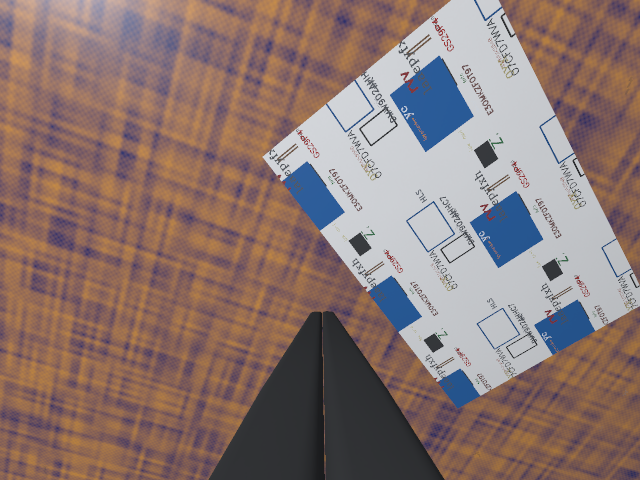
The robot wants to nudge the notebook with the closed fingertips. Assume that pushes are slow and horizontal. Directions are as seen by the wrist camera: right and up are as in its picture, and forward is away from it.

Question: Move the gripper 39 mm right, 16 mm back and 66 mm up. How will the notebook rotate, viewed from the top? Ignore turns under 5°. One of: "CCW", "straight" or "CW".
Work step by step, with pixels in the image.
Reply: The push goes from (322, 315) to (418, 165).
In the image, it goes mostly up.
The center of mass is at (460, 231).
The push's line passes left of the center of mass.
Pushing up, left of the center of mass, turns it clockwise.
Answer: CW

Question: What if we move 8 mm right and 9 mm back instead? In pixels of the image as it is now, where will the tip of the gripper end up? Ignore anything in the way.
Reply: (341, 321)

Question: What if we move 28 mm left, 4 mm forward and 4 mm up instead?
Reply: (264, 304)
